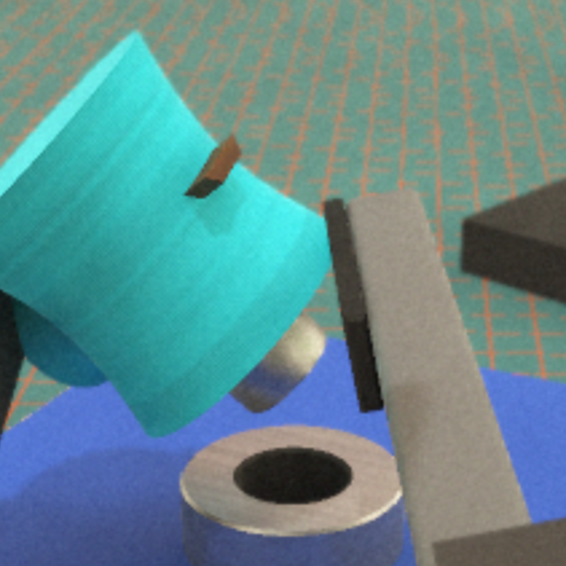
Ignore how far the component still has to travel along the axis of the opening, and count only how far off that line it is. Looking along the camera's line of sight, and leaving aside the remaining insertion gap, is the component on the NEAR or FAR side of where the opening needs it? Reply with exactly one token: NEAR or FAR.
FAR
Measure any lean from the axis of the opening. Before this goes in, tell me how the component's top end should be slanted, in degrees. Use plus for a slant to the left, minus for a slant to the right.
-45°
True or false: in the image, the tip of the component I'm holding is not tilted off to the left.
True
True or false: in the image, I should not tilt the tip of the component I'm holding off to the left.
False
